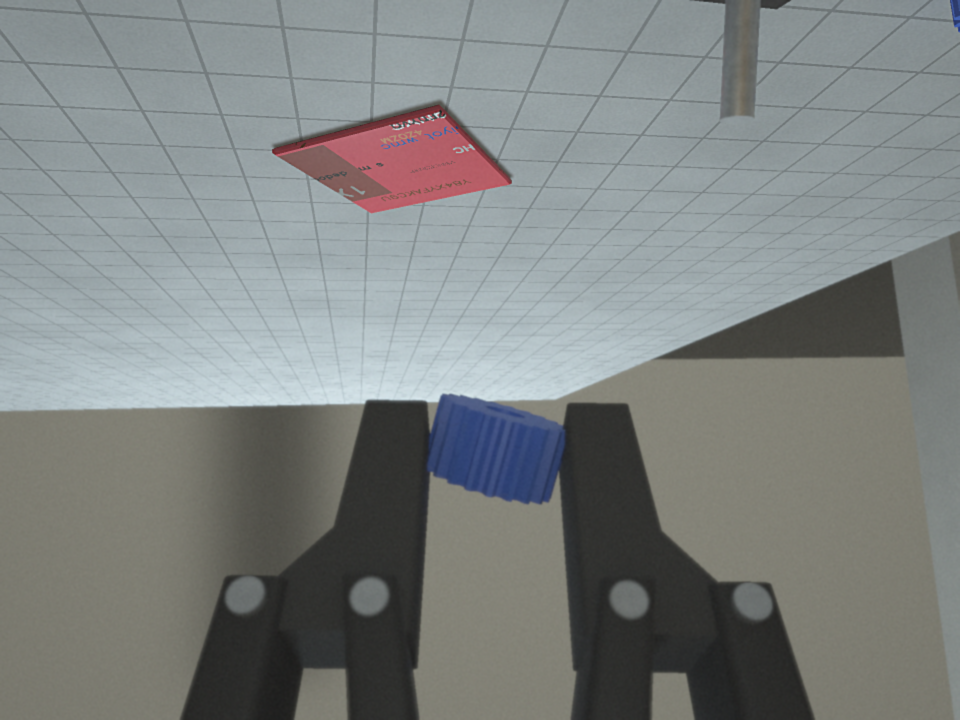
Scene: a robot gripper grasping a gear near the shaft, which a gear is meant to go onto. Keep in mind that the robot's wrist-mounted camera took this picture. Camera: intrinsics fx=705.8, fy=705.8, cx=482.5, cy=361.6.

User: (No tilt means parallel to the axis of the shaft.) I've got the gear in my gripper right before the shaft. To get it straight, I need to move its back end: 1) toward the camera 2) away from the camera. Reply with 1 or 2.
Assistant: 2
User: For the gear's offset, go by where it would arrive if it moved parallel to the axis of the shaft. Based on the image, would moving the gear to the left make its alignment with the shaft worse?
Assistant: Yes
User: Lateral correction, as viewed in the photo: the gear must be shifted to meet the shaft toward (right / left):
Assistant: Right
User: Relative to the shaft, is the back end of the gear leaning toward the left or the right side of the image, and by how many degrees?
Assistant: Toward the left side, 14 degrees
